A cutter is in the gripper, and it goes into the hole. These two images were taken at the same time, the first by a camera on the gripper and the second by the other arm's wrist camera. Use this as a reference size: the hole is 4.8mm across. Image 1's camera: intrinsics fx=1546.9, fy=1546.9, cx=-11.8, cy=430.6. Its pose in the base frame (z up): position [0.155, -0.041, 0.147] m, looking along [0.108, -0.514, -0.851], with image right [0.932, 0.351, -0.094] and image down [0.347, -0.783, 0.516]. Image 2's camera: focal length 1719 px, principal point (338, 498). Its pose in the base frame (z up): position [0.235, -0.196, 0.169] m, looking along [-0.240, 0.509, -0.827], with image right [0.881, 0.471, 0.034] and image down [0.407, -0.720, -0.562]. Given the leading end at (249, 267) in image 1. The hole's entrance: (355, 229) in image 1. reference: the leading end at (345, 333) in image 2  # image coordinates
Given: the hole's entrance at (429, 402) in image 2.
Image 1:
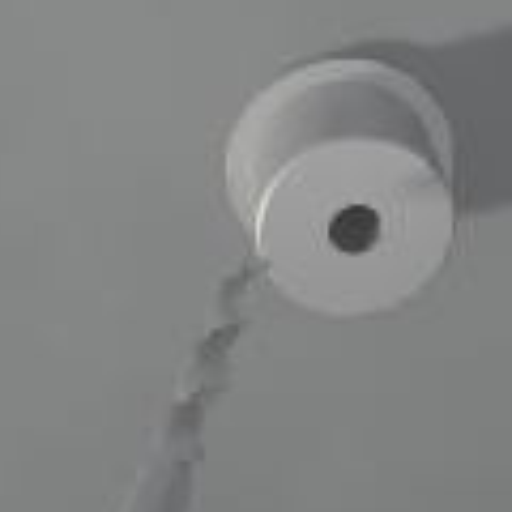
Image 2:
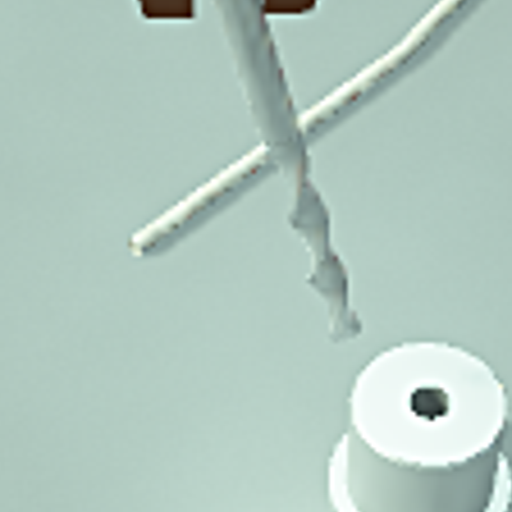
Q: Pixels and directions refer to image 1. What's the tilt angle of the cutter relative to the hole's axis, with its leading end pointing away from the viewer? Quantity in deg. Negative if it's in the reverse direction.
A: -1
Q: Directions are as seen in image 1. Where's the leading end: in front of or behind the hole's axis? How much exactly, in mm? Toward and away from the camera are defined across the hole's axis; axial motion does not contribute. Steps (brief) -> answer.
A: Image 1: leading end at (249, 267), hole at (355, 229)
Image 2: leading end at (345, 333), hole at (429, 402)
Let g be the gap along the axis, d the offset away from image 1's camera, and s the offset to the right in image 1
s ≈ -9.4 mm
In image 1 it looks 0.6 mm out along the axis: 0.42 g + 0.91 d + 0.07 s = 0.6
In image 2 it looks 6.2 mm out along the axis: 0.61 g - 0.76 d + 0.21 s = 6.2
Solving: g = 9.6 mm, d = -3.0 mm
Final answer: In front, 3.0 mm
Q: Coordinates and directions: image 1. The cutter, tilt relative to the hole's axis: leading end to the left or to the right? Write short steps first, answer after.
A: Leading end at (249, 267)
30 mm back along its center line: (170, 471)
If it were straight, that would be at (271, 455)
The difference has a component of 103.0 px to the left
At about 14.69 px/mm, that's 103.0 / 14.69 = 7.0 mm
Its rear end leans asin(7.0 / 30) = 13° that way, so its leading end points to the right
Final answer: Right
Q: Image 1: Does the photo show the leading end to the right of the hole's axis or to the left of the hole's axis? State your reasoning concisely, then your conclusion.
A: Leading end at (249, 267), hole at (355, 229)
Gap along the axis ≈ 9.6 mm
Pushed straight in, it lands at (244, 221)
Its miss has a component of 108.1 px to the left
Scale that way ≈ 11.46 px/mm
Offset = 108.1 / 11.46 = 9.4 mm
Final answer: Left
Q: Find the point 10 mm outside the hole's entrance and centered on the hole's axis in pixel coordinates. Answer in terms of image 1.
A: (368, 278)
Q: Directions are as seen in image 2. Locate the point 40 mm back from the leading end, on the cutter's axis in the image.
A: (256, 60)
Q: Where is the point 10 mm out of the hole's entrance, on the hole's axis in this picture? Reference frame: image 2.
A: (437, 345)
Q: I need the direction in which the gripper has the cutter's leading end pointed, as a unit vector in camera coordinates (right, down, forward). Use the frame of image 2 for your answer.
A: [0.20, 0.52, 0.83]
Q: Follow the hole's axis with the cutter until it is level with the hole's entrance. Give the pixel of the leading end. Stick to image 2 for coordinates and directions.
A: (341, 388)
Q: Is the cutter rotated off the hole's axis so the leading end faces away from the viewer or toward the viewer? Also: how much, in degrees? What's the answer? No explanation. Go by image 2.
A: Away, 4°
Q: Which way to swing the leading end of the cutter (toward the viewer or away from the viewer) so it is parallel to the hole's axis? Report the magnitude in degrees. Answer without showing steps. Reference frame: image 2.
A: Toward, 4°
